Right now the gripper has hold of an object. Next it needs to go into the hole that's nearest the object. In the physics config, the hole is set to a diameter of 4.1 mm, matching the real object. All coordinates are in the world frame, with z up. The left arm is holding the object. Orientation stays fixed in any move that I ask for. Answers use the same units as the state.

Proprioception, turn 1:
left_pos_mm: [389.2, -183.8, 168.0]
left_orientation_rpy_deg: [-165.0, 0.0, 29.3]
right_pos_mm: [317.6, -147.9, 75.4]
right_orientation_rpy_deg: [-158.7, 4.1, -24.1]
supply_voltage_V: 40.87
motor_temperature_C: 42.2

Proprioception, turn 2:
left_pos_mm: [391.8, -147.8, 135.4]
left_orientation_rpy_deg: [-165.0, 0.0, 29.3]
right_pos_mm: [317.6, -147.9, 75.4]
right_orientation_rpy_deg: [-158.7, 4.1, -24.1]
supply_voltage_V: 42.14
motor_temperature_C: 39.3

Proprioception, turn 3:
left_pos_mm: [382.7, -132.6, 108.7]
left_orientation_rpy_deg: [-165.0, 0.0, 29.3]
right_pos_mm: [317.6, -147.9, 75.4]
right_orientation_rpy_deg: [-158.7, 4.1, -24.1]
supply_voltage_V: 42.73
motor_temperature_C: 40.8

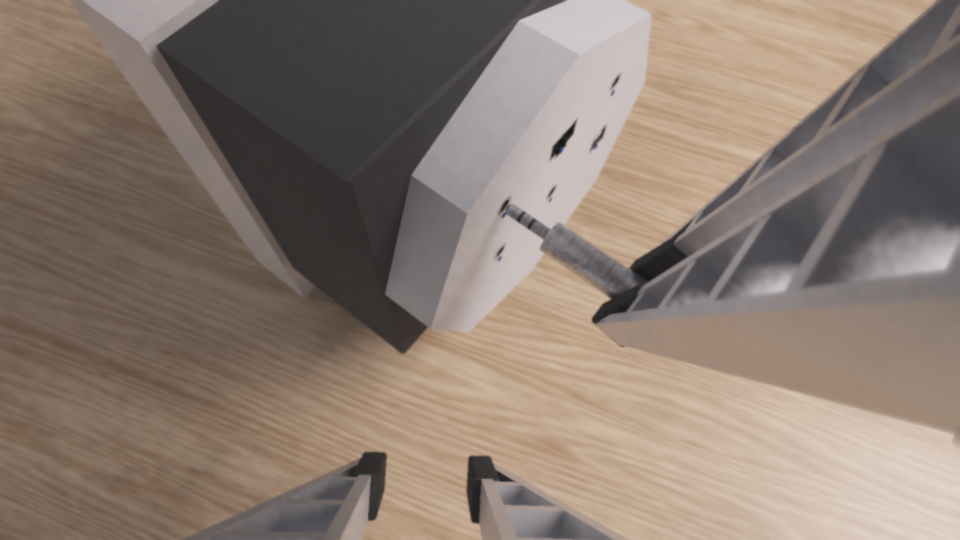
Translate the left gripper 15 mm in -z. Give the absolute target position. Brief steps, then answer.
Now at [382.7, -132.6, 108.7]
Move by [0.0, 0.0, -15.0]
x: 382.7 + 0.0 = 382.7
y: -132.6 + 0.0 = -132.6
z: 108.7 - 15.0 = 93.7
Answer: [382.7, -132.6, 93.7]

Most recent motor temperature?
40.8 C
